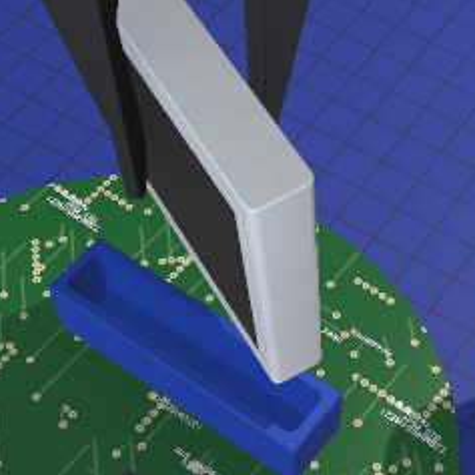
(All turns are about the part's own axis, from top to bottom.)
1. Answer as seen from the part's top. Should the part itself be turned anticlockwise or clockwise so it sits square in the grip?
Clockwise
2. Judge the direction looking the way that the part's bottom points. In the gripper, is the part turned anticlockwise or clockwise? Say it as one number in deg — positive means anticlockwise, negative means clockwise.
30
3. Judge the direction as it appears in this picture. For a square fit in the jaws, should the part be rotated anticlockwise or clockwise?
Clockwise
